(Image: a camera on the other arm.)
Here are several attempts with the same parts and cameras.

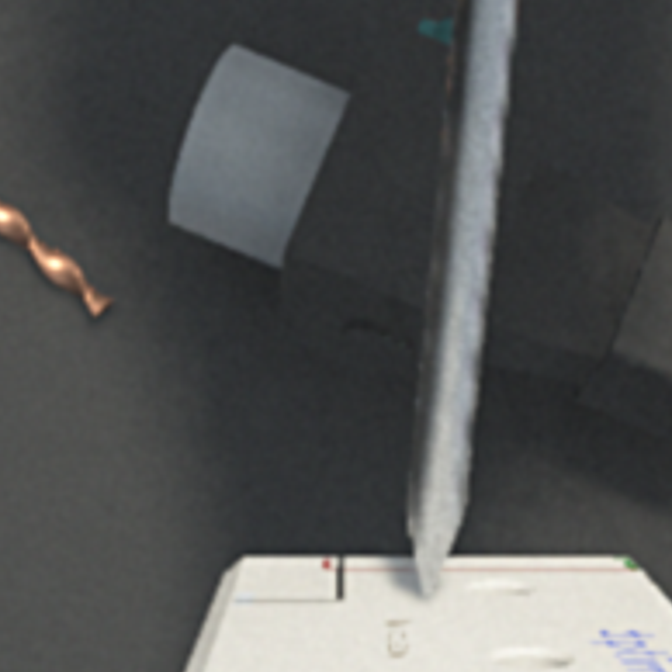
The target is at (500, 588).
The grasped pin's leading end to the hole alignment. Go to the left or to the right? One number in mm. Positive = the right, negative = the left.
5
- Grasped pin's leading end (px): (426, 593)
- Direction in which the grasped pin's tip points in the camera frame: [-0.08, 0.95, 0.30]

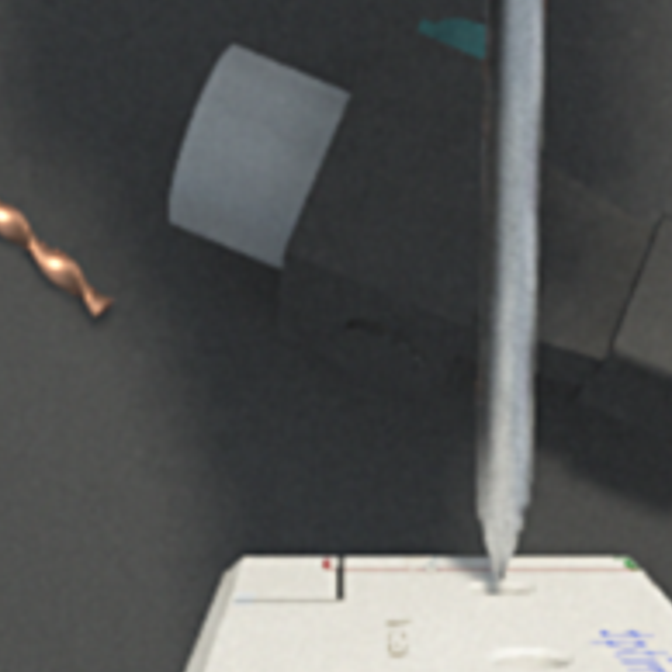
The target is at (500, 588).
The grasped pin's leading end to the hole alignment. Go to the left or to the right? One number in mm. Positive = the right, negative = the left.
0
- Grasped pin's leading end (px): (500, 579)
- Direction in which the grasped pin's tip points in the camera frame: [0.00, 0.96, 0.27]

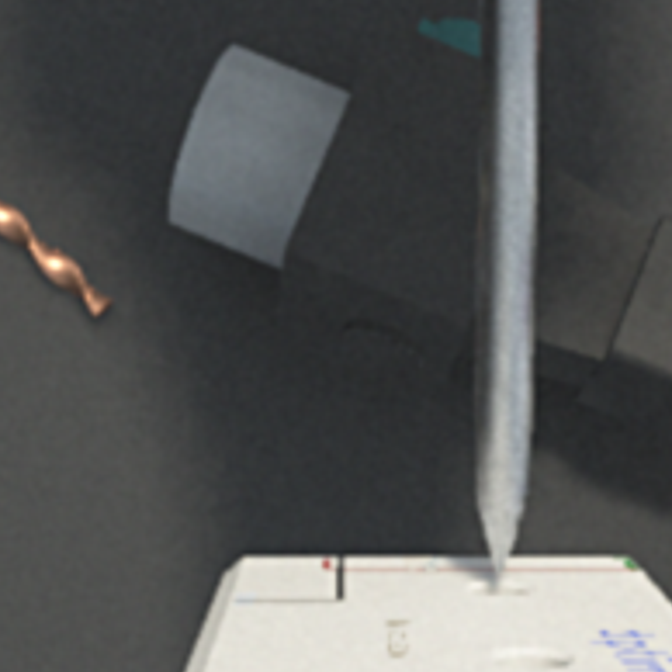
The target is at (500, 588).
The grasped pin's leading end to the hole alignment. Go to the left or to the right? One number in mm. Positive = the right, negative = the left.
0
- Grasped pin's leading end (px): (500, 570)
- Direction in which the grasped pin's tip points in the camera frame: [0.01, 0.97, 0.26]

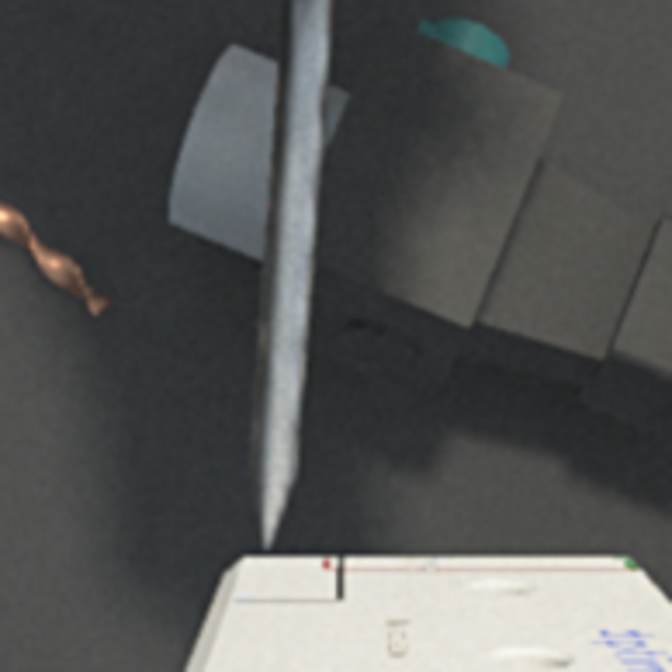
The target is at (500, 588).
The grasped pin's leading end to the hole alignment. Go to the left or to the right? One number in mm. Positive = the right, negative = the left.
18
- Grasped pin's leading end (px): (266, 548)
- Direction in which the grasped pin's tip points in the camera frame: [-0.09, 0.98, 0.18]

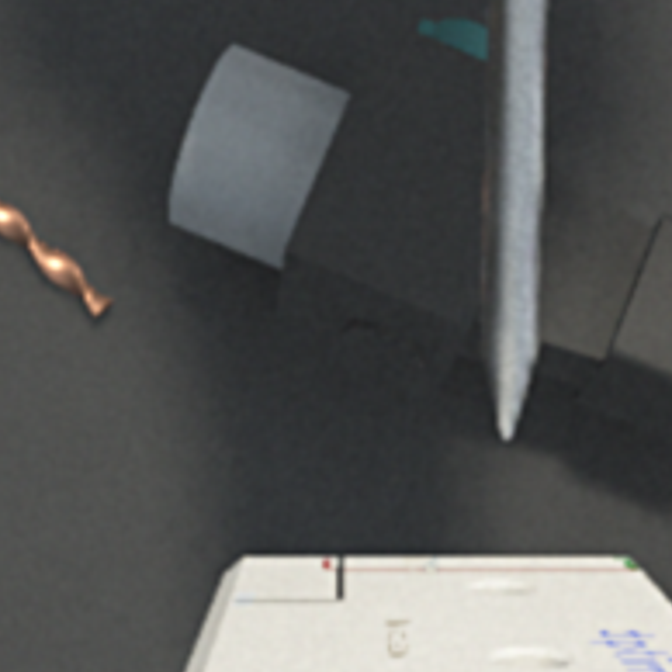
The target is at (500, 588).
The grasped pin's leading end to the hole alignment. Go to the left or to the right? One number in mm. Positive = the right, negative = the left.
0
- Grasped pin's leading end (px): (506, 437)
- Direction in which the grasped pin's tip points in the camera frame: [0.00, 0.96, 0.27]

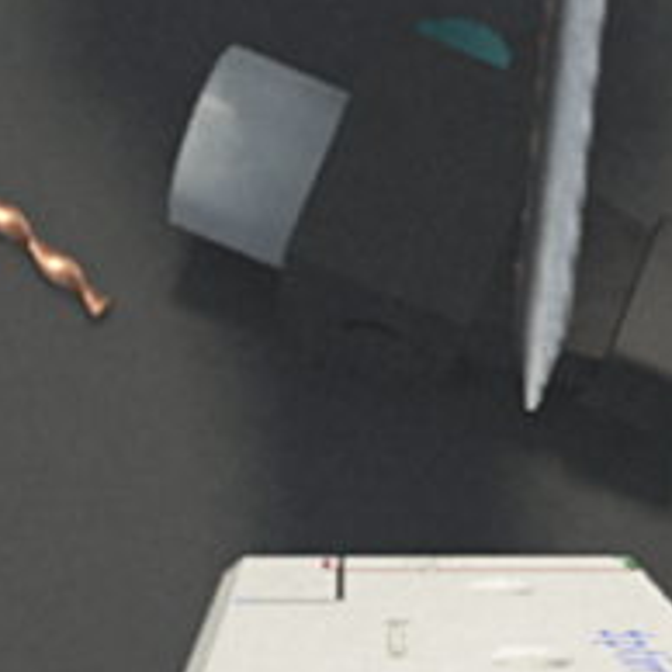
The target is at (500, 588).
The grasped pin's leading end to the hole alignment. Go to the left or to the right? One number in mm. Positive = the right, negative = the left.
-2
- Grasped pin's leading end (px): (531, 407)
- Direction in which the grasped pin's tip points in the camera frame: [-0.07, 0.94, 0.33]

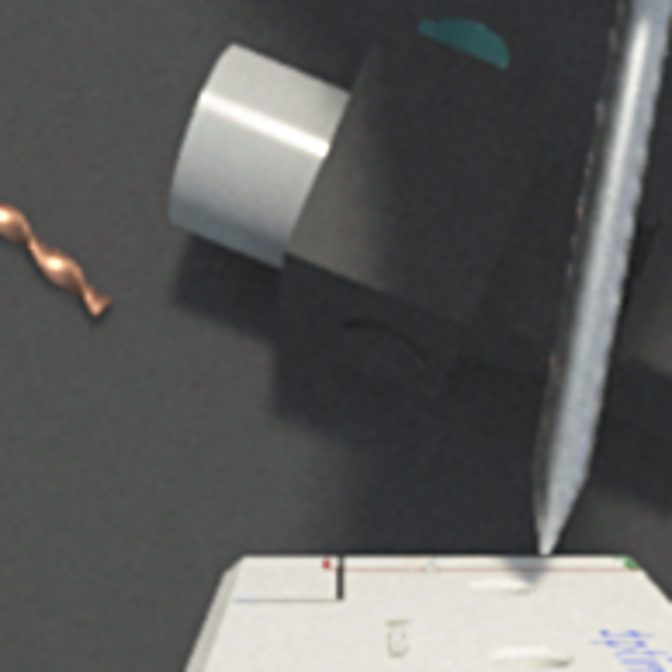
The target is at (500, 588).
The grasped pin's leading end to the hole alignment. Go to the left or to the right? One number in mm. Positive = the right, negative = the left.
-3
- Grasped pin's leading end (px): (543, 554)
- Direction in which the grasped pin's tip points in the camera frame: [-0.18, 0.98, 0.07]

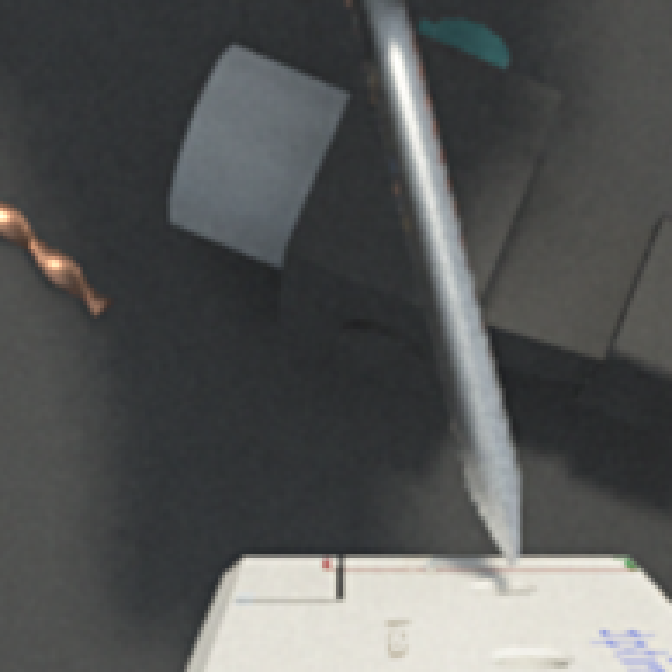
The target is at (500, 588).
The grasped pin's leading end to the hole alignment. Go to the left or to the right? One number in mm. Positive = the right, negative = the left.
-1
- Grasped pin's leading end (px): (514, 565)
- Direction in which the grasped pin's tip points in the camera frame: [0.24, 0.97, 0.05]
